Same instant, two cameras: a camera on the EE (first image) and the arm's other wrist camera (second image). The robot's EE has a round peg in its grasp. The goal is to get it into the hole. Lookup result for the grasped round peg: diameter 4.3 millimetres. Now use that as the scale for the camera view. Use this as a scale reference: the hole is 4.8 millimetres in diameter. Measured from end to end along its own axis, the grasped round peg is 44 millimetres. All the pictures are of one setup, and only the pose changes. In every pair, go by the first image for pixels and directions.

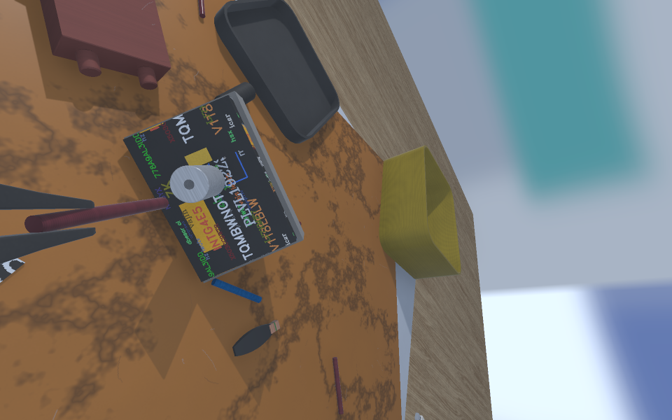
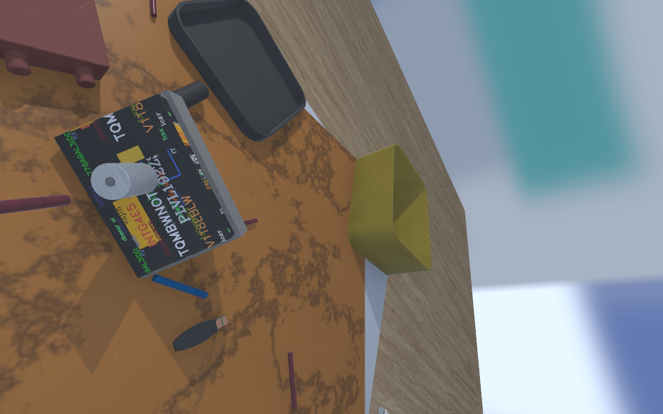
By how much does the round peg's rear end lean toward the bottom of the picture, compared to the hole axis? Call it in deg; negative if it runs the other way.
-3.1
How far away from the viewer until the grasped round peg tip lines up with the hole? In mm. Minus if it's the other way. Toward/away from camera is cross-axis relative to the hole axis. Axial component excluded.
0.6
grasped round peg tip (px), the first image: [163, 202]
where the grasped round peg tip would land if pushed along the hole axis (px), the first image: [193, 194]

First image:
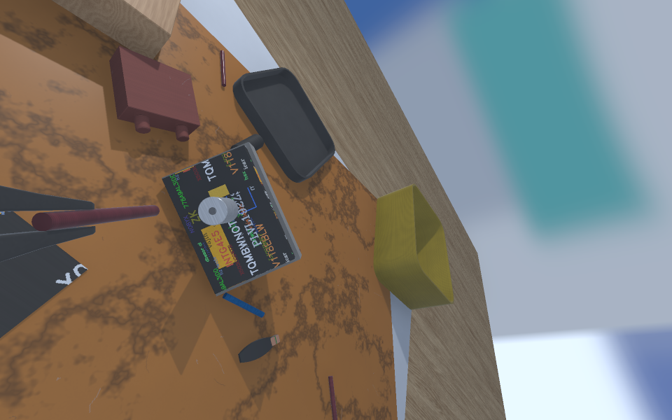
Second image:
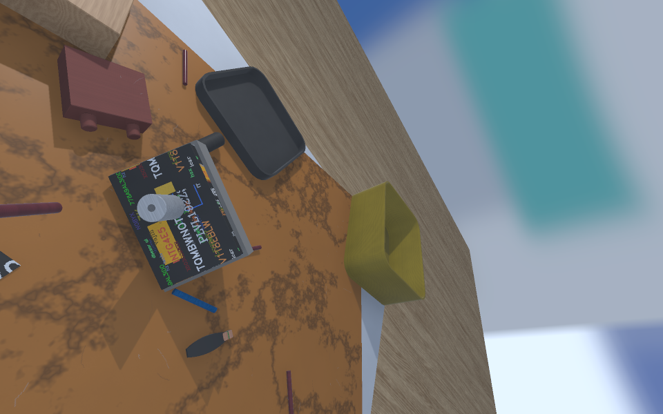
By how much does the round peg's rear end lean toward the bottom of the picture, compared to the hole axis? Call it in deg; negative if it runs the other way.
2.2
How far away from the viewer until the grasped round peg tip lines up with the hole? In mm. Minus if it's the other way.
2.5
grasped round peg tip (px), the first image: [153, 210]
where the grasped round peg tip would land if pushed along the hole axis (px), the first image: [216, 208]

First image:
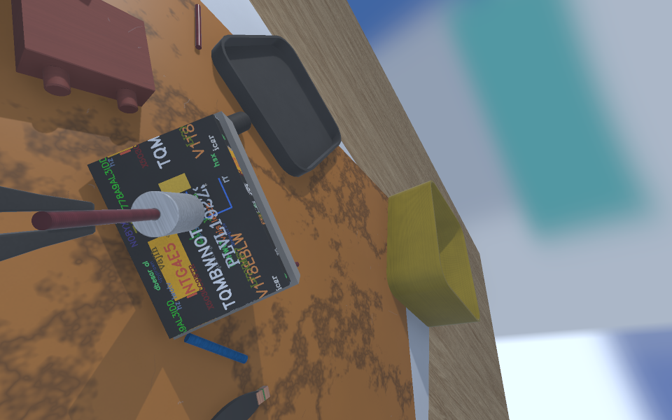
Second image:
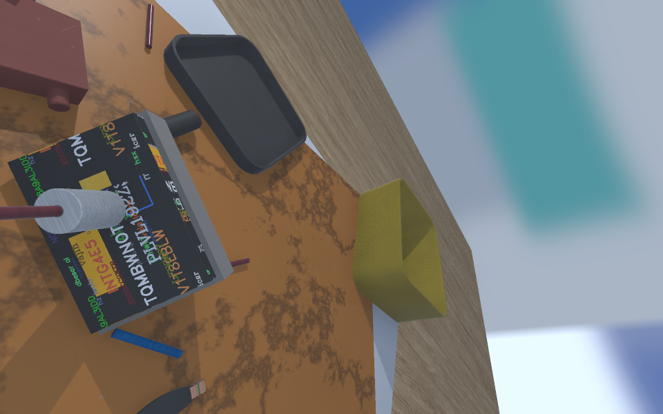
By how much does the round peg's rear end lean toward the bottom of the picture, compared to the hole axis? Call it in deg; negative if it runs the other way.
0.0
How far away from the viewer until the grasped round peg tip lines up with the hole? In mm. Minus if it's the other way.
0.0
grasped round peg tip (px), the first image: [153, 214]
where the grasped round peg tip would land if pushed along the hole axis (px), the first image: [154, 214]

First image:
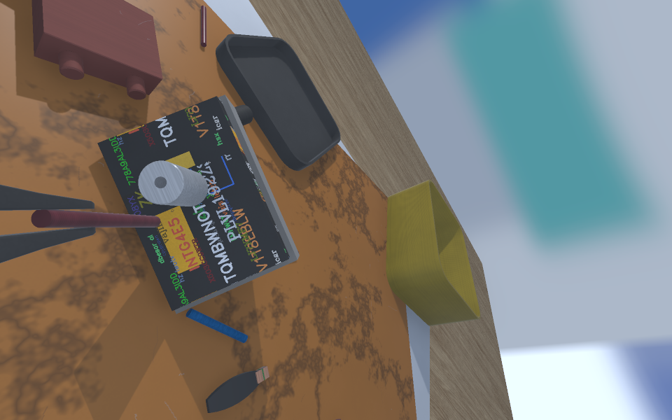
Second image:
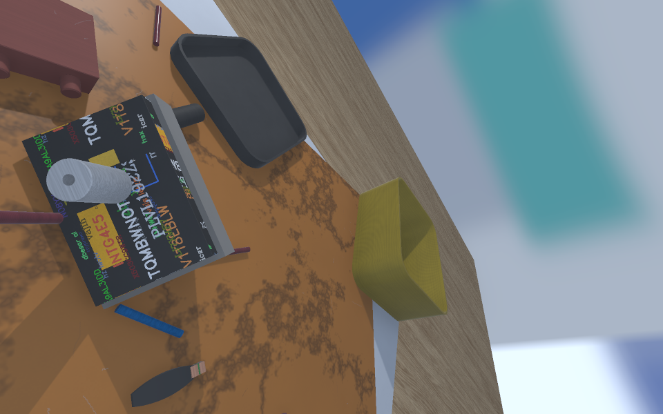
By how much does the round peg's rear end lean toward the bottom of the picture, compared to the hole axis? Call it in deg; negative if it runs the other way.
-2.2
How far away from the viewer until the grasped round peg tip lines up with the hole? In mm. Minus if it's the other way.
2.7
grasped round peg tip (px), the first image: [154, 221]
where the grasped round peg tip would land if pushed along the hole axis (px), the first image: [163, 221]

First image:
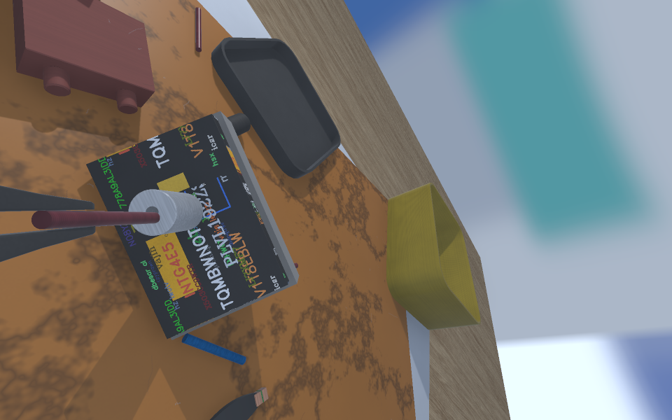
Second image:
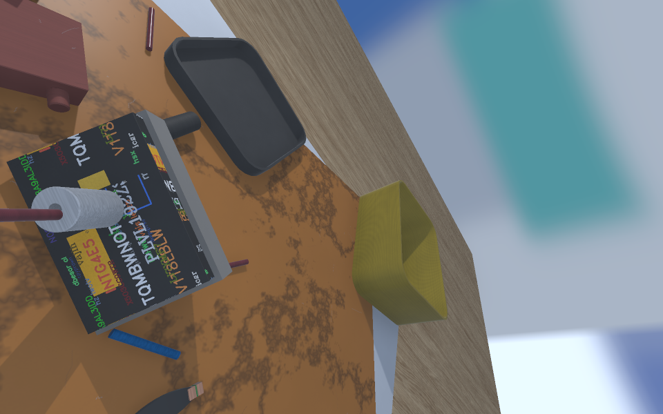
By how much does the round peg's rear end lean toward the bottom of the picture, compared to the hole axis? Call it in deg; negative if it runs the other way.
-1.3
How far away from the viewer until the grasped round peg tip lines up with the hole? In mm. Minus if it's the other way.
0.8
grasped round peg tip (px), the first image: [154, 217]
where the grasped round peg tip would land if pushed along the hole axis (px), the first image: [154, 217]
